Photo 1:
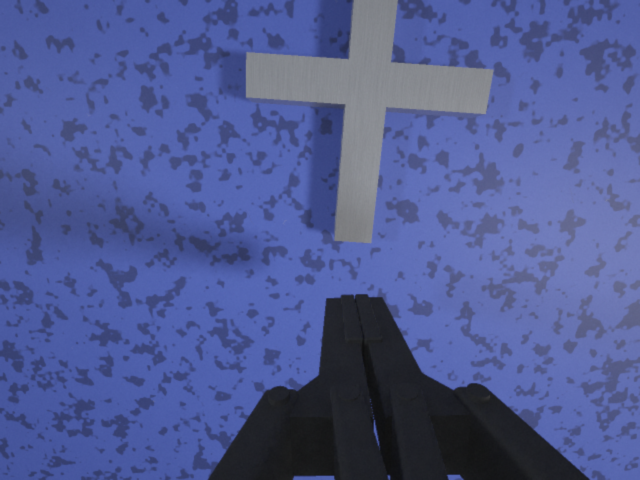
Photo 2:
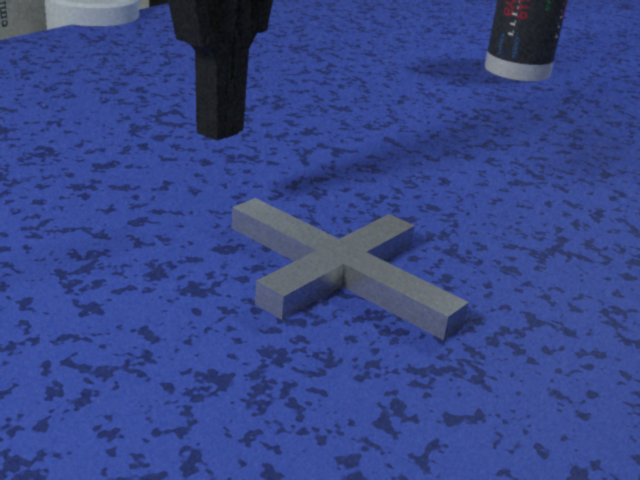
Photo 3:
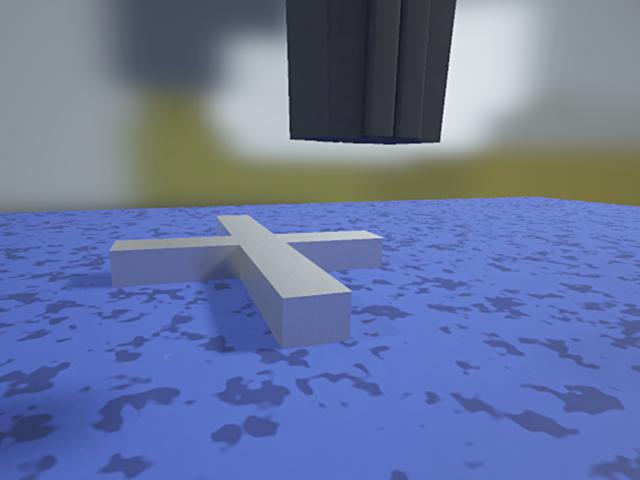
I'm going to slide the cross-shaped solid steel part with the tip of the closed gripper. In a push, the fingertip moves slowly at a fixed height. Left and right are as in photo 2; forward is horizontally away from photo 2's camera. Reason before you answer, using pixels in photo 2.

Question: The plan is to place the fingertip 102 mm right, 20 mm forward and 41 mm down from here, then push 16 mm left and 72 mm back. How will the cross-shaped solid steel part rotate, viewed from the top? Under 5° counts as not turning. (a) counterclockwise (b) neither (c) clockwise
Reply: Center of mass: (340, 262)
Path: (392, 197) to (371, 255)
Looking along the push, its line passes 15 mm left of the center of mass.
Pushing on the left turns it clockwise.
Answer: c
